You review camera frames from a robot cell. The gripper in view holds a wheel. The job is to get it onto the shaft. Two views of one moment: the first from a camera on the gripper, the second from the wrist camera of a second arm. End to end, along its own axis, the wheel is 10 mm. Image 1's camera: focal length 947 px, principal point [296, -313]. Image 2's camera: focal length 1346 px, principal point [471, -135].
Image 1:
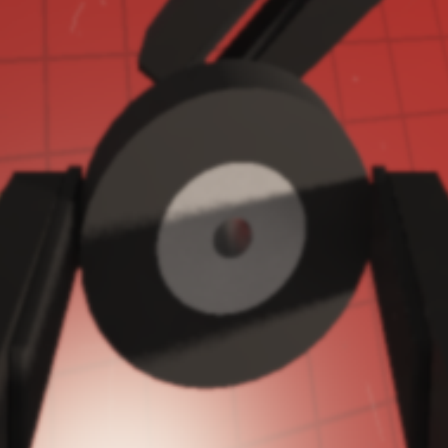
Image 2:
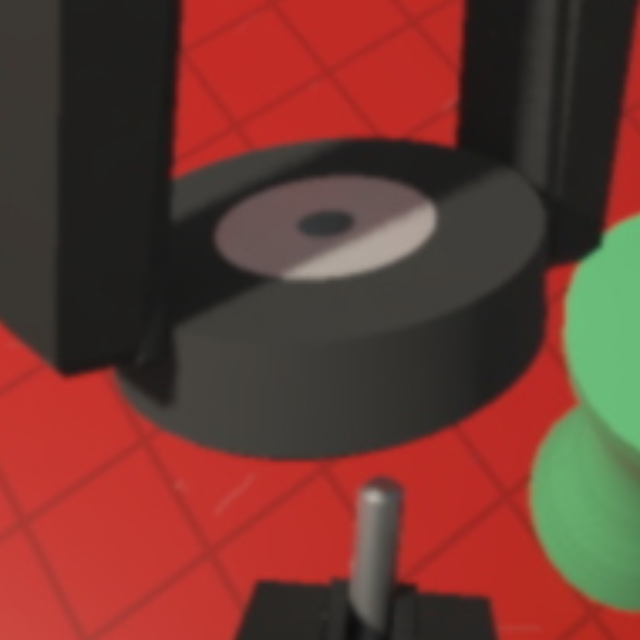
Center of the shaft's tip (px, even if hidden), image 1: [186, 129]
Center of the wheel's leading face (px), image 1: [219, 195]
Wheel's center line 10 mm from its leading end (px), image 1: [232, 237]
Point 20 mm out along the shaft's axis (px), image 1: [177, 204]
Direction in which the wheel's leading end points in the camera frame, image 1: [-0.25, -0.01, 0.97]
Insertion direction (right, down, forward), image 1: [-0.06, -0.02, 1.00]
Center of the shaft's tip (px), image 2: [382, 483]
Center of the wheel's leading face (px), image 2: [334, 330]
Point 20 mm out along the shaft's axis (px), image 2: [401, 266]
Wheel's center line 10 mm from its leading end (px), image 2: [326, 225]
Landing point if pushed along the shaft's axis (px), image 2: [320, 489]
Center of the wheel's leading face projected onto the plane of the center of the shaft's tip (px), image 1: [221, 142]
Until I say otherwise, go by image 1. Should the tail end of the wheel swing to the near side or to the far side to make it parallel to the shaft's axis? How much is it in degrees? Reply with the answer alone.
2.0° to the far side
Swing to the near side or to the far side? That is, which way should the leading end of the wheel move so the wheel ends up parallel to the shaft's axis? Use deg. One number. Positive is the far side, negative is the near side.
-2.0
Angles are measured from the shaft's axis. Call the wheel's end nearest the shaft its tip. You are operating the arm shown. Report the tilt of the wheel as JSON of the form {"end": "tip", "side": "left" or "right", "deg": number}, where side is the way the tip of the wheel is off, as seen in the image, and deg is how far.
{"end": "tip", "side": "left", "deg": 11.0}
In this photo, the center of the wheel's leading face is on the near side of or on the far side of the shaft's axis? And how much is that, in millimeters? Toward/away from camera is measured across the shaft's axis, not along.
1.8 mm to the far side
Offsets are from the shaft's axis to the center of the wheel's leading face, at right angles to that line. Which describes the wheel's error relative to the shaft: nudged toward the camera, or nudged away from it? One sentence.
It's nudged away from the camera.
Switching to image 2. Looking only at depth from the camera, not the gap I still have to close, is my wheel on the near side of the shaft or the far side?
It's on the near side.
